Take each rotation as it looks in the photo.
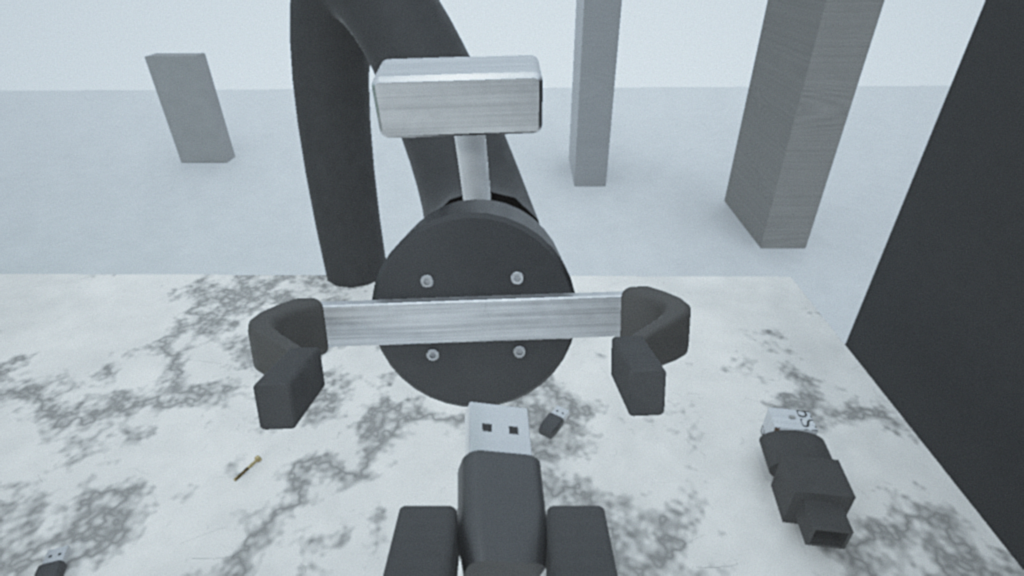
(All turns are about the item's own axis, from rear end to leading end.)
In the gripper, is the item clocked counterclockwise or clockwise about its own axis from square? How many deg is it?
Clockwise, 16°
